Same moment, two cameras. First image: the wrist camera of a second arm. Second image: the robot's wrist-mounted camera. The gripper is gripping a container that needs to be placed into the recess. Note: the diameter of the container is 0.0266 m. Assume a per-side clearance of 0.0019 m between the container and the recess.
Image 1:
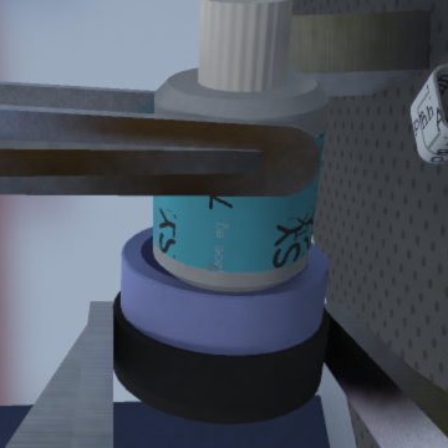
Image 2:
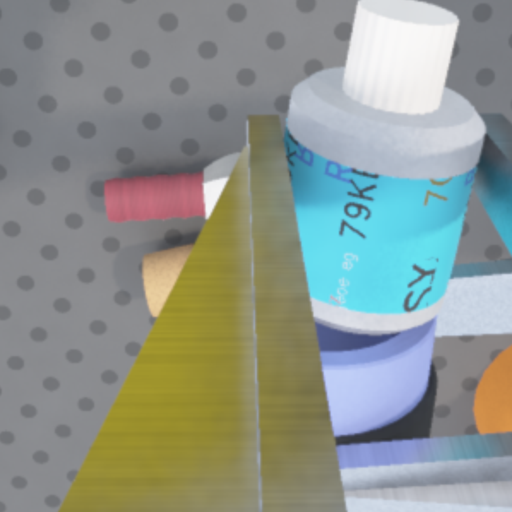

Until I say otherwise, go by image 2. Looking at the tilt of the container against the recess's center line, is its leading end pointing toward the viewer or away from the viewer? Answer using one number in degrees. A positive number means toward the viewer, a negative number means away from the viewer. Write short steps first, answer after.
Leading end at (350, 289)
30 mm back along its center line: (389, 100)
If it were straight, that would be at (373, 96)
The difference has a component of 1.1 px toward the viewer
At about 2.27 px/mm, that's 1.1 / 2.27 = 0.5 mm
Its back end leans asin(0.5 / 30) = 1° that way, so its leading end points away from the viewer
So: -1
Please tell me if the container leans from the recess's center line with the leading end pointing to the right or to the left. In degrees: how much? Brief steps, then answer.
Leading end at (350, 289)
30 mm back along its center line: (389, 100)
If it were straight, that would be at (373, 96)
The difference has a component of 16.5 px to the right
At about 7.41 px/mm, that's 16.5 / 7.41 = 2.2 mm
Its back end leans asin(2.2 / 30) = 4° that way, so its leading end points to the left
So: left, 4 deg
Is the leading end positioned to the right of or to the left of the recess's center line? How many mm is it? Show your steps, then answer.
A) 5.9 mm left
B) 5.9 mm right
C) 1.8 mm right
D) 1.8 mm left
Leading end at (350, 289), recess at (309, 293)
Gap along the axis ≈ 1.0 mm
Pushed straight in, it lands at (349, 295)
Its miss has a component of 40.4 px to the right
Scale that way ≈ 6.85 px/mm
Offset = 40.4 / 6.85 = 5.9 mm
So: B
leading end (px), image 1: (229, 260)
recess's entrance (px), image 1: (223, 252)
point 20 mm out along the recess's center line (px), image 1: (232, 143)
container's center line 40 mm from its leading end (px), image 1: (245, 17)
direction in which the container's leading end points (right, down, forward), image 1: [0.02, 0.87, 0.50]
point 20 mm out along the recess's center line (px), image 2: (321, 168)
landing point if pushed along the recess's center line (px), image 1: (228, 265)
